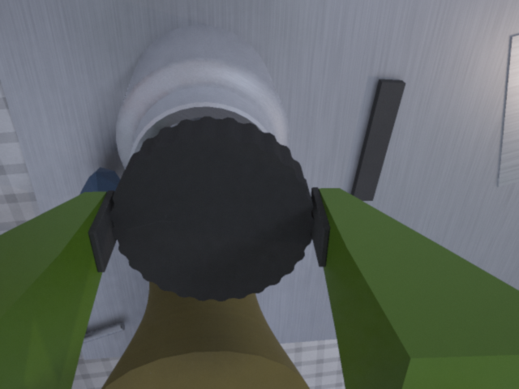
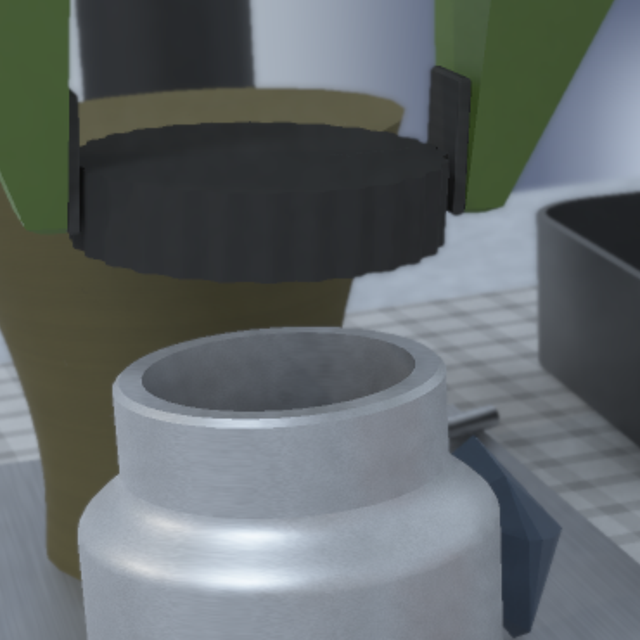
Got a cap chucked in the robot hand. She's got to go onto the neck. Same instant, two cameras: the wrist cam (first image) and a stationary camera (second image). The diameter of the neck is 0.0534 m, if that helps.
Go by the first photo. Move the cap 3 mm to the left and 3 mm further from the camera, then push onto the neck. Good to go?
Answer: No. Swing the cap's tail end 4 degrees to the right, pivoting on its leading end. Then make that move, and guide it straight on.
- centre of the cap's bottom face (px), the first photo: [215, 204]
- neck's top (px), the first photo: [205, 174]
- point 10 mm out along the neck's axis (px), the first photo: [206, 189]
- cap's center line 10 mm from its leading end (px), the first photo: [214, 222]
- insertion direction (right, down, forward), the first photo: [-0.12, -0.55, 0.83]
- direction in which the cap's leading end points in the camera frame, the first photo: [-0.04, -0.53, 0.85]
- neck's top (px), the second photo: [277, 369]
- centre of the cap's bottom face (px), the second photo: [255, 236]
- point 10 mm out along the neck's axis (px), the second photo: [273, 309]
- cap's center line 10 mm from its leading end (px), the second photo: [257, 172]
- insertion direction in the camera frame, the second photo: [0.09, 0.94, 0.33]
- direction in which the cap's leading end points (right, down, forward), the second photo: [0.01, 0.94, 0.34]
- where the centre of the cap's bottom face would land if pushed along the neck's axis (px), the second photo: [264, 376]
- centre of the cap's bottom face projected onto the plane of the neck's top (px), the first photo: [213, 167]

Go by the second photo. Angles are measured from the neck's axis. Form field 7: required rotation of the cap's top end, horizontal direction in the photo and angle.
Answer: Left, 5°

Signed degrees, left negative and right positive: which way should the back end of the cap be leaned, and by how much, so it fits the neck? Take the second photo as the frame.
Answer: -5°

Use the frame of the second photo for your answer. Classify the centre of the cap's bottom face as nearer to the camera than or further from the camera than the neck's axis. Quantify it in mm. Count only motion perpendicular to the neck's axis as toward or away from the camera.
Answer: 3 mm nearer

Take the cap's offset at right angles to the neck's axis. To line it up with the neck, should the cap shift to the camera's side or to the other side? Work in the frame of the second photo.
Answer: the other side
